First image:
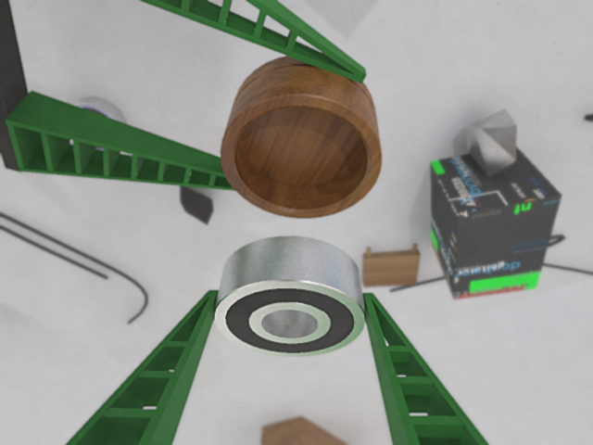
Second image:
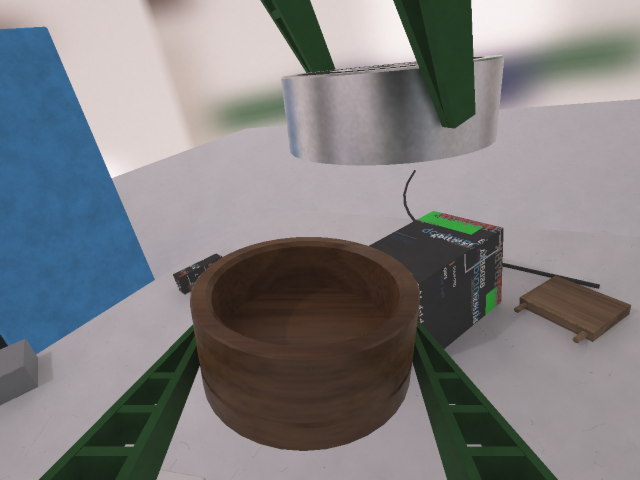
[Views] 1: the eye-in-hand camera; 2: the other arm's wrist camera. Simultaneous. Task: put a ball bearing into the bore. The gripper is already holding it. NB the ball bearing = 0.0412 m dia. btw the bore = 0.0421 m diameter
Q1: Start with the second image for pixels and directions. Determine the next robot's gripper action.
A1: Swing the ball bearing's rear end 5 degrees right, pivoting on its leading end. Move the ball bearing 16.9 mm left and 7.1 mm towards the camera. Then slide it straight in.
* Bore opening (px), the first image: (300, 167)
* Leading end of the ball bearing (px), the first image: (291, 281)
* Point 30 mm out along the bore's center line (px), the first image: (294, 244)
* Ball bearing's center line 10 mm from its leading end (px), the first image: (290, 311)
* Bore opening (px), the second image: (306, 281)
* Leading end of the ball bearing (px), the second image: (388, 140)
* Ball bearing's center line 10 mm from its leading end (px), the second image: (387, 88)
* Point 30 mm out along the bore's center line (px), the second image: (303, 148)
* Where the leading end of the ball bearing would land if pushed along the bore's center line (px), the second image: (378, 268)
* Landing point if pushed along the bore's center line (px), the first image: (297, 206)
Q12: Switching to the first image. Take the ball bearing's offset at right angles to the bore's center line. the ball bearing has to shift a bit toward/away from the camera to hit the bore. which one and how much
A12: toward, 18.3 mm
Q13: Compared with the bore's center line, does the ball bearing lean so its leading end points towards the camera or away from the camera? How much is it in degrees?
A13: Away, 5 degrees
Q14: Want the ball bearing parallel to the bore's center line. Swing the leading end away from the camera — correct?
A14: No
